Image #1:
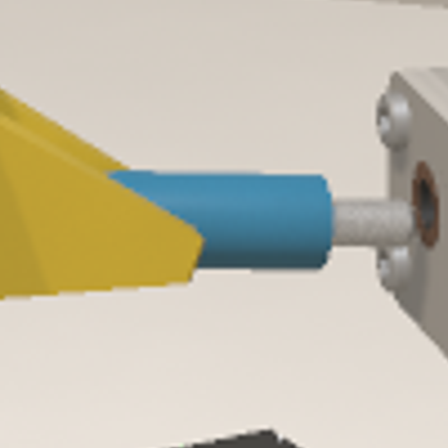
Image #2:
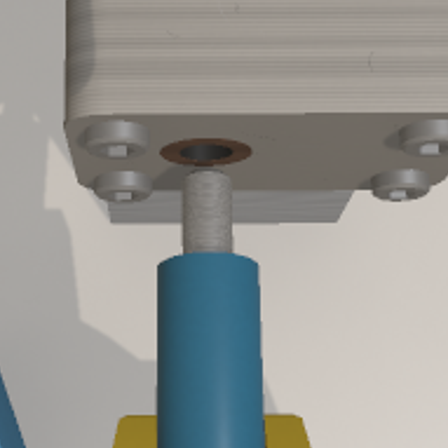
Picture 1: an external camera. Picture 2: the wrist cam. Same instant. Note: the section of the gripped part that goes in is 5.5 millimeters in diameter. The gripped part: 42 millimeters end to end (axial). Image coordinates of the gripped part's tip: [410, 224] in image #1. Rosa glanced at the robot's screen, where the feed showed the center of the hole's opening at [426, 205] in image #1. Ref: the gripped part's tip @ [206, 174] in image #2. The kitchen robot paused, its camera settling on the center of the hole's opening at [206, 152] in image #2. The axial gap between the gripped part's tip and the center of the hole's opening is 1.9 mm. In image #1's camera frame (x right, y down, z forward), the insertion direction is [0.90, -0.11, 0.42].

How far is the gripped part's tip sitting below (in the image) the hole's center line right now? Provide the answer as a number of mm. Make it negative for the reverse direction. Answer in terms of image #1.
+2.0
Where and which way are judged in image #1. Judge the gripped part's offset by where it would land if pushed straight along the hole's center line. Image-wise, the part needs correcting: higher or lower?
Higher
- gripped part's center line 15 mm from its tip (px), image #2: [208, 304]
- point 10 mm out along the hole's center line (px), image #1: [342, 213]
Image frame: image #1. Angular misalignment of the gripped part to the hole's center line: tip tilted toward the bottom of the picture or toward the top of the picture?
down
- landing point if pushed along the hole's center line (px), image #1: [426, 222]
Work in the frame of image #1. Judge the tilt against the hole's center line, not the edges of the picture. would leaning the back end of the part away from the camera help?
yes
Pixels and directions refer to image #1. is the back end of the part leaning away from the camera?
no
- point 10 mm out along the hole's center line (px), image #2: [207, 240]
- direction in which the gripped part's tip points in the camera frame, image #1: [0.89, 0.00, 0.45]
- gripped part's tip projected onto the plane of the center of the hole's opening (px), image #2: [206, 158]
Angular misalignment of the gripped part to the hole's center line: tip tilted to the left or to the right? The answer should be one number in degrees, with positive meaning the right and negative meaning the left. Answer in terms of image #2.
0
